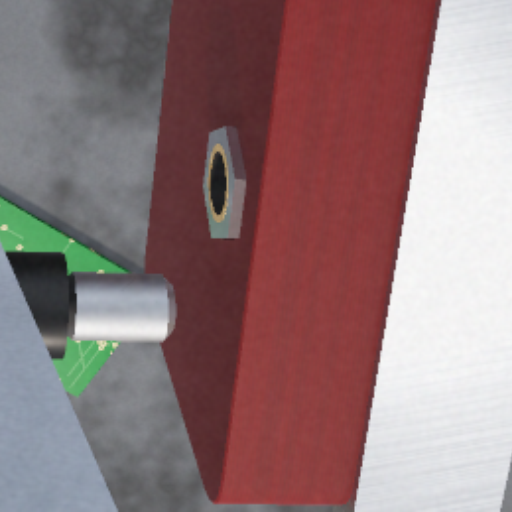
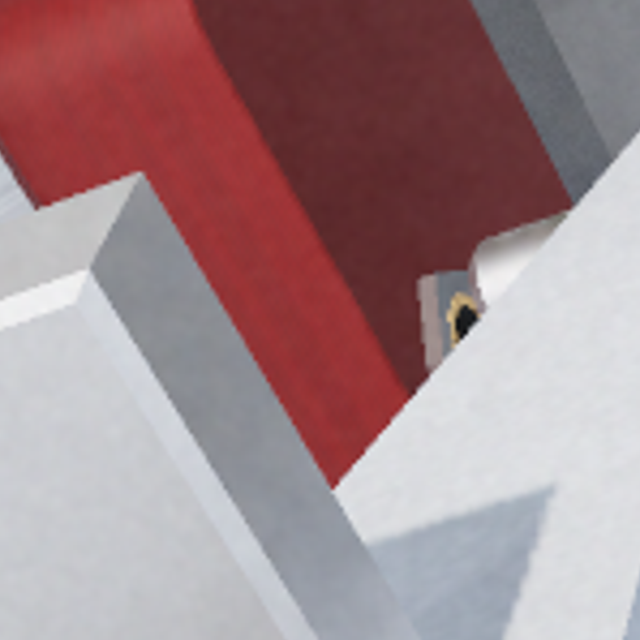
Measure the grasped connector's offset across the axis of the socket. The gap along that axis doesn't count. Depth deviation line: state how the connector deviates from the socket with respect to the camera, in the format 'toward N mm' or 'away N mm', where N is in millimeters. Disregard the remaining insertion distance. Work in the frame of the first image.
toward 6 mm
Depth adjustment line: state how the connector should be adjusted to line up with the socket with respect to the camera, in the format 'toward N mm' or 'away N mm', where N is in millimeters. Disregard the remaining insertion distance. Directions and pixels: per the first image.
away 6 mm
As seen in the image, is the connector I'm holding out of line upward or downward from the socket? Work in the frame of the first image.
downward
